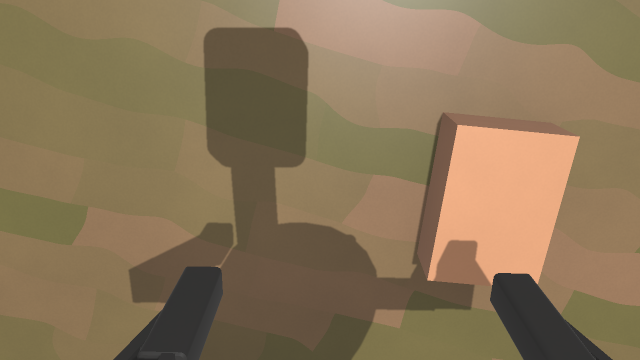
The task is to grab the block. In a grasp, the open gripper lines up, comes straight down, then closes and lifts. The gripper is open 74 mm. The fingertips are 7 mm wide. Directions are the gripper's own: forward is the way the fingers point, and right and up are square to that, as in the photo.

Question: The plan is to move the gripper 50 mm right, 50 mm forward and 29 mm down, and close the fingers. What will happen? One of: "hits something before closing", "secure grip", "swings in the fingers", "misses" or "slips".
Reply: misses

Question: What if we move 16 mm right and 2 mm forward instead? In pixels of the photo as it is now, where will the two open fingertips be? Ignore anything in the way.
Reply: (281, 279) and (546, 285)

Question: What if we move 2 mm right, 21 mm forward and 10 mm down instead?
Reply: (243, 275) and (471, 280)
